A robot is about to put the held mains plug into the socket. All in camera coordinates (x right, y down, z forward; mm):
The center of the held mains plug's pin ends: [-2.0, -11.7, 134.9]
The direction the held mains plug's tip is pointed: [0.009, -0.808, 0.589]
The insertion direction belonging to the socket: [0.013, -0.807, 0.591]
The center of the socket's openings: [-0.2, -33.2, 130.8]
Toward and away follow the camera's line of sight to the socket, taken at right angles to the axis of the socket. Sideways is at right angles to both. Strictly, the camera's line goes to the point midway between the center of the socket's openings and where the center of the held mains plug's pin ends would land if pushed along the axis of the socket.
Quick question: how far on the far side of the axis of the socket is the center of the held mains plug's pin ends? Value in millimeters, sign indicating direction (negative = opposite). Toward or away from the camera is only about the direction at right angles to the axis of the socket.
16
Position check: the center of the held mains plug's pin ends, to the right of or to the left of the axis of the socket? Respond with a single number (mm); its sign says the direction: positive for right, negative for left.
-1
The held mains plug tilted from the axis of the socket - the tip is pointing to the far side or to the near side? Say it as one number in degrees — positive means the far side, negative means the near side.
0
